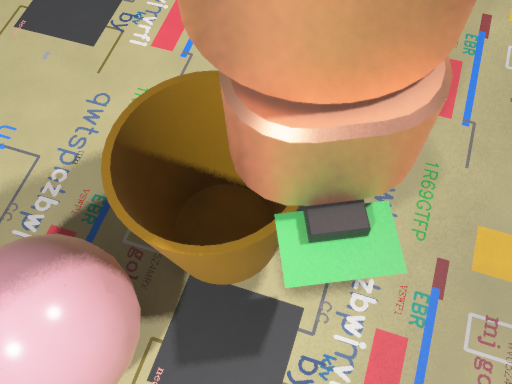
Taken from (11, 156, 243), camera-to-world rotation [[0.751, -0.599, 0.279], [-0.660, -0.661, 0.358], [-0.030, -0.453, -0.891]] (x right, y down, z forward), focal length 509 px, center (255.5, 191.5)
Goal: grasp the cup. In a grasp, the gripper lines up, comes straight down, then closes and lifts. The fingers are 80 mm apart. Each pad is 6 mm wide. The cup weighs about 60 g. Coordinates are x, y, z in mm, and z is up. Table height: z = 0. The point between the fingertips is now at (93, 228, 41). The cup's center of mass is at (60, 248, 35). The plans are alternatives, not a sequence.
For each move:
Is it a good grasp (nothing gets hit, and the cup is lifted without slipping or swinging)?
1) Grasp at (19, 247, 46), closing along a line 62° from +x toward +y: No.
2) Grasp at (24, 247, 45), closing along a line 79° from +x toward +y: No.
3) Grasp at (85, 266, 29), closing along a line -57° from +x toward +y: Yes.
